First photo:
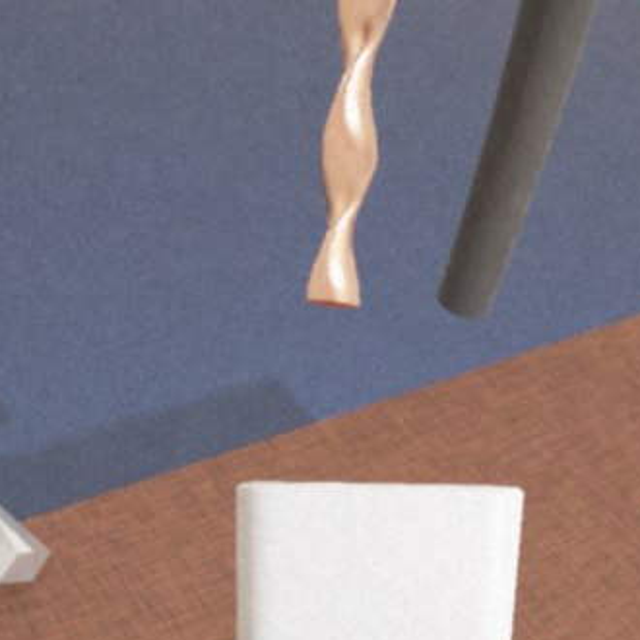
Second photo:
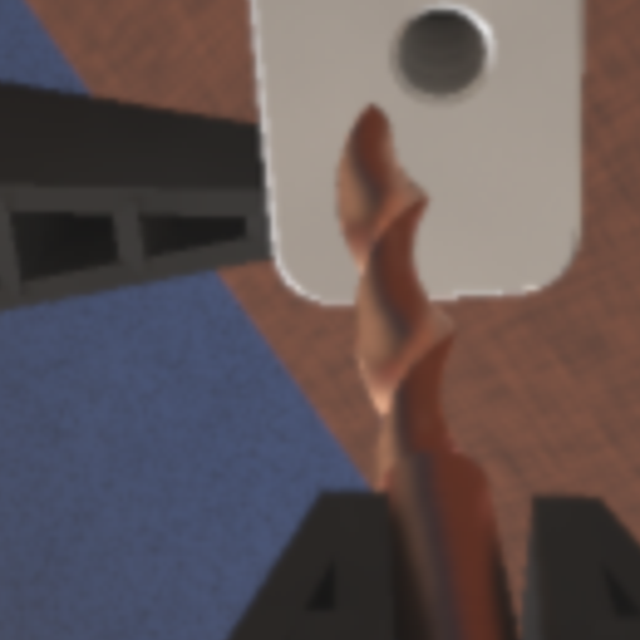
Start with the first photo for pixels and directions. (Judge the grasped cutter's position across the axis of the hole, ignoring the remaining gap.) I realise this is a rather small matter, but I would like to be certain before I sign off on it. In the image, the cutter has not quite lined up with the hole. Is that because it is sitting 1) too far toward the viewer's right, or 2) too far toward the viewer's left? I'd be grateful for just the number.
2

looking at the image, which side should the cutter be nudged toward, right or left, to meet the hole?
right

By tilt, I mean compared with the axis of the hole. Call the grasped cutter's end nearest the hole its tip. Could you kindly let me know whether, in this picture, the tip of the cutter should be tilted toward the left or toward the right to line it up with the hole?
The tip should be tilted toward the right.

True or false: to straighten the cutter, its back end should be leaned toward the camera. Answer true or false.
true

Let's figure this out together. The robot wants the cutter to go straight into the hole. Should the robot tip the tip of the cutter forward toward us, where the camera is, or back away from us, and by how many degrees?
Back away from us, 4 degrees.

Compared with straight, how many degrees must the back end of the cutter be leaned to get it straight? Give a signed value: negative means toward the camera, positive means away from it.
-4°

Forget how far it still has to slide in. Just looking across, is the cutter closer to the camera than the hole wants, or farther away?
closer

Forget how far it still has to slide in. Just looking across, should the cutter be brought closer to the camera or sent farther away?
farther away
